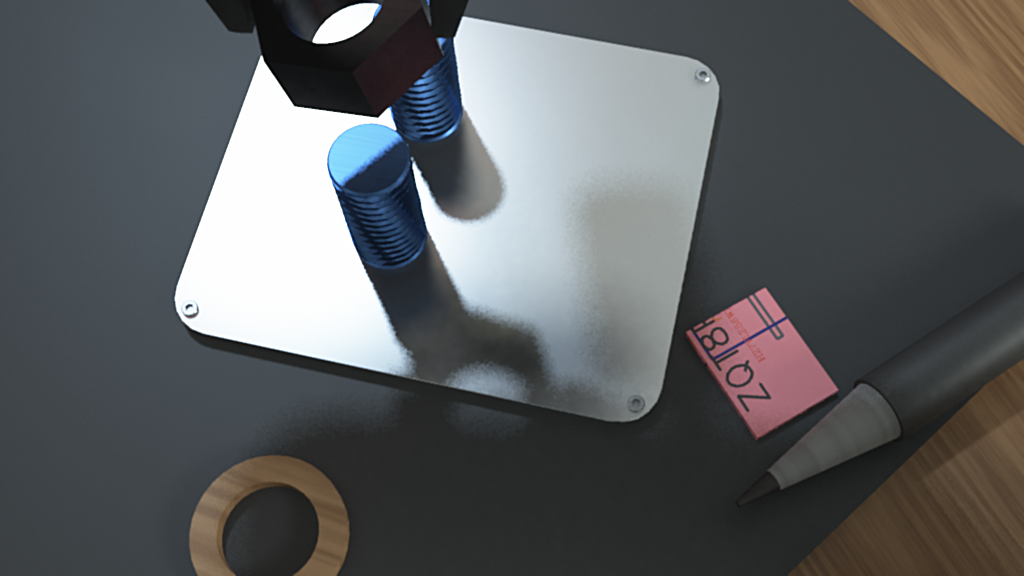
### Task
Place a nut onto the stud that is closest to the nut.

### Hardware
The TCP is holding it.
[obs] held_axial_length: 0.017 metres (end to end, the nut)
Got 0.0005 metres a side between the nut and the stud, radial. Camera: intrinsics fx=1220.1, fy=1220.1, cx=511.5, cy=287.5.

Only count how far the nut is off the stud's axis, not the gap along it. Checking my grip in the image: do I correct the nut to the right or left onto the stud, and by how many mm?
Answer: Left, 4.4 mm
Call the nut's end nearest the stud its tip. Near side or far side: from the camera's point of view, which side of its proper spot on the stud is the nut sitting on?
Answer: Far side
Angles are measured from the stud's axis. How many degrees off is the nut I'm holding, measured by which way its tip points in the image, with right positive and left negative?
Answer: 9.0°
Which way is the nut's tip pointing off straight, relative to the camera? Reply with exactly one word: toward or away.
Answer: toward
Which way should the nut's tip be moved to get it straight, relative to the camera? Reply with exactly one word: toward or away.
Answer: away
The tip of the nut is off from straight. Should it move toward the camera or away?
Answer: away
